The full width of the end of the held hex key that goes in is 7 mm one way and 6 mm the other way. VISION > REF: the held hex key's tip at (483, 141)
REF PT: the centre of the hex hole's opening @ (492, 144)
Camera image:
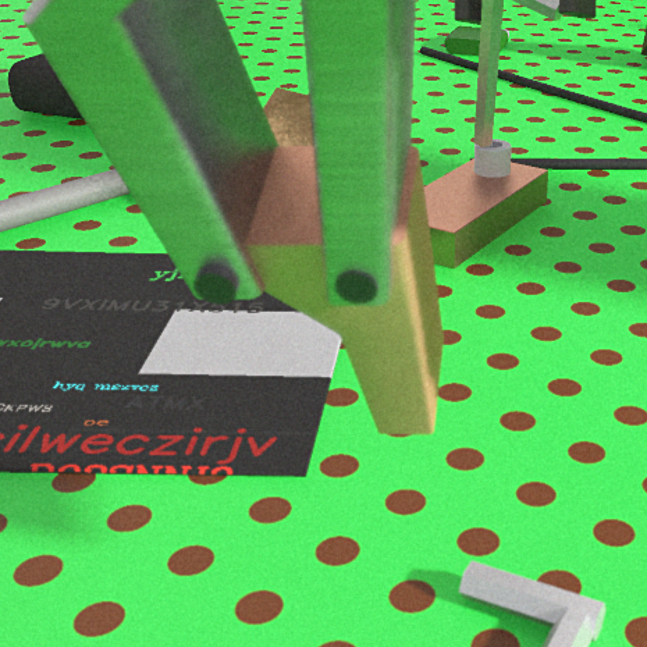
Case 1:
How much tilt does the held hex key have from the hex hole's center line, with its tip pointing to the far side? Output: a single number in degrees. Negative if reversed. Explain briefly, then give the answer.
If it were straight, the held hex key would be seen about 72° from end-on
It's seen about 46° from end-on
Its top leans 72 - 46 = 26° to the near side, so its tip points to the far side
Answer: +26

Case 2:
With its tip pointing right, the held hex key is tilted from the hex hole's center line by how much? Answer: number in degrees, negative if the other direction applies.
-2

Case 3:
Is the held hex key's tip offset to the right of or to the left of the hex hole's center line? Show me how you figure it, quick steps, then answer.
Tip at (483, 141), hex hole at (492, 144)
Gap along the axis ≈ 2.3 mm
Pushed straight in, it lands at (482, 148)
Its miss has a component of 10.0 px left
Scale that way ≈ 3.02 px/mm
Offset = 10.0 / 3.02 = 3.3 mm
Answer: left

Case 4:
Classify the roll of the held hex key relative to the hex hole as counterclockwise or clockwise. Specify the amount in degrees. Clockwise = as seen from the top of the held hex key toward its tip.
Can't tell exactly from this view: probably between 20° clockwise and 11° counterclockwise. A closer look or another angle would help.

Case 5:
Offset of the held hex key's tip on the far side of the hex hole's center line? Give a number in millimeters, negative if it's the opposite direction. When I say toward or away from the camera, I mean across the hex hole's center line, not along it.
-4.1

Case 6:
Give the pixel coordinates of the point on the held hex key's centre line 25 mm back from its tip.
(487, 81)

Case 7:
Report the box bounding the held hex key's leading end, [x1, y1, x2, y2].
[474, 134, 491, 147]

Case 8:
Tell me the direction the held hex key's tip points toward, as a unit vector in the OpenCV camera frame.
[-0.08, 0.55, 0.83]
